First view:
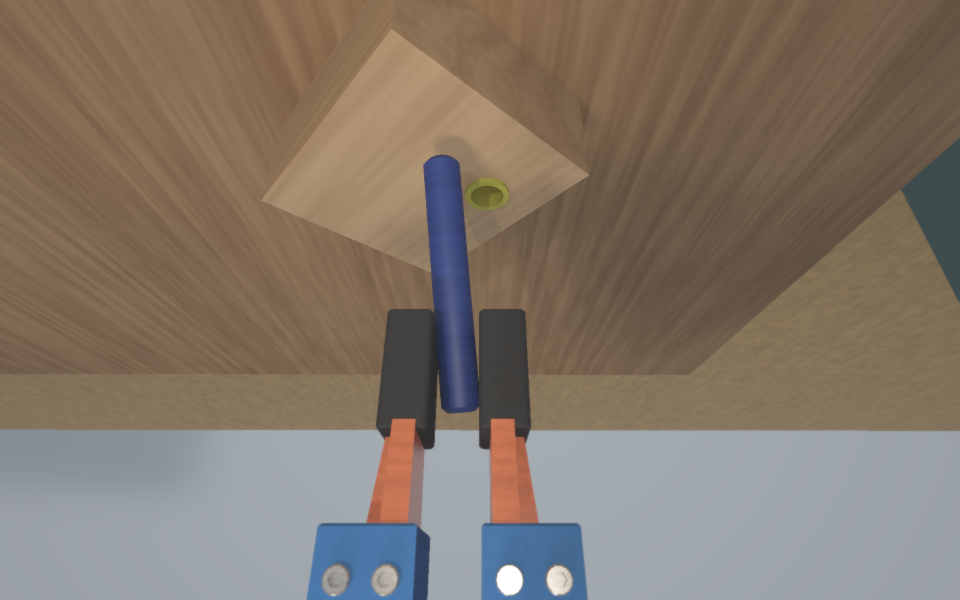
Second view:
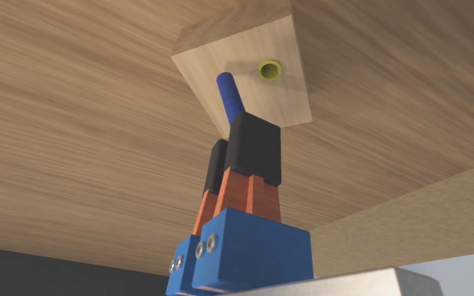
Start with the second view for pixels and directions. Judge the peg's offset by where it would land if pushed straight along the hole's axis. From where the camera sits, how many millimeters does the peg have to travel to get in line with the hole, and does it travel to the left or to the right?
24.6 mm, to the right

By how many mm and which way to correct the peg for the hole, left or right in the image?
24.6 mm right

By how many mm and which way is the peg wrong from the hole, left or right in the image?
24.6 mm left

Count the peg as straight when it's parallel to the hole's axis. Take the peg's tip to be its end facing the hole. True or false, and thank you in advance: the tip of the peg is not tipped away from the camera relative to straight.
True

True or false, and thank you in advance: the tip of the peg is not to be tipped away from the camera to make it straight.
False

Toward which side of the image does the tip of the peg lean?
Left

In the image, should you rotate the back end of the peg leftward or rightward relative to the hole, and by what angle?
Leftward, 19°

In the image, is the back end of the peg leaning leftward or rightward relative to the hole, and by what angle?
Rightward, 19°

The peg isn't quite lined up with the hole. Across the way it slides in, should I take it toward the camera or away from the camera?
toward

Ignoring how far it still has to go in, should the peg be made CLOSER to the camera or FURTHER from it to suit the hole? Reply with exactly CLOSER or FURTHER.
CLOSER
